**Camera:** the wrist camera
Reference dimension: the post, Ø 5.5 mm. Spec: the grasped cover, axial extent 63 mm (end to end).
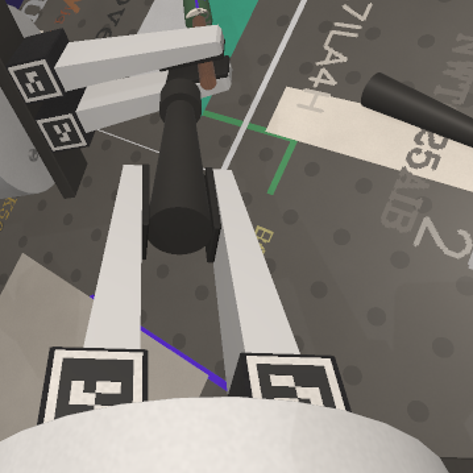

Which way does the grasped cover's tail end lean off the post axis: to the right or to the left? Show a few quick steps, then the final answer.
Leading end at (180, 95)
50 mm back along its center line: (179, 194)
If it were straight, that would be at (187, 195)
The difference has a component of 7.7 px to the left
At about 3.85 px/mm, that's 7.7 / 3.85 = 2.0 mm
Its tail end leans asin(2.0 / 50) = 2° that way, so its leading end points to the right
Answer: left

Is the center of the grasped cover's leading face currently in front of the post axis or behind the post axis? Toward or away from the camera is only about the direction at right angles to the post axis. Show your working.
Leading end at (180, 95), post at (208, 82)
Gap along the axis ≈ 0.4 mm
Pushed straight on, it lands at (180, 95)
Its miss has a component of 8.9 px away from the viewer
Scale that way ≈ 2.61 px/mm
Offset = 8.9 / 2.61 = 3.4 mm
Answer: behind

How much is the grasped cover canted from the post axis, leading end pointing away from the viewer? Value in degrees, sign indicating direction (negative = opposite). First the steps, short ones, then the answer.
Leading end at (180, 95)
50 mm back along its center line: (179, 194)
If it were straight, that would be at (187, 195)
The difference has a component of 1.1 px toward the viewer
At about 2.9 px/mm, that's 1.1 / 2.9 = 0.4 mm
Its tail end leans asin(0.4 / 50) = 0° that way
Answer: 0

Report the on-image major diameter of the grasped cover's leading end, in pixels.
41 px

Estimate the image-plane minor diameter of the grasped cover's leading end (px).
35 px

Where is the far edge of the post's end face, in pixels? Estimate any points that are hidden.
(208, 90)

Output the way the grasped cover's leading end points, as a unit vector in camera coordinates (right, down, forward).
[0.04, -0.59, 0.80]

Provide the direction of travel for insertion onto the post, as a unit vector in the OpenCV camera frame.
[0.00, -0.60, 0.80]

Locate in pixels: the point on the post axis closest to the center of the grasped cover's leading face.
(208, 83)
